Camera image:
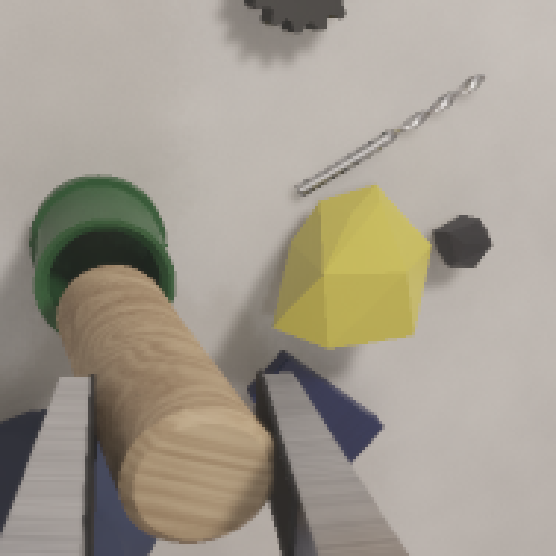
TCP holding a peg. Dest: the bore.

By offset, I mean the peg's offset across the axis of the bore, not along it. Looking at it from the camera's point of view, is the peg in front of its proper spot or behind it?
behind

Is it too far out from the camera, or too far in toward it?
Too far out from the camera, 4 mm.

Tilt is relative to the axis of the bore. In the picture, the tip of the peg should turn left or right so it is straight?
right
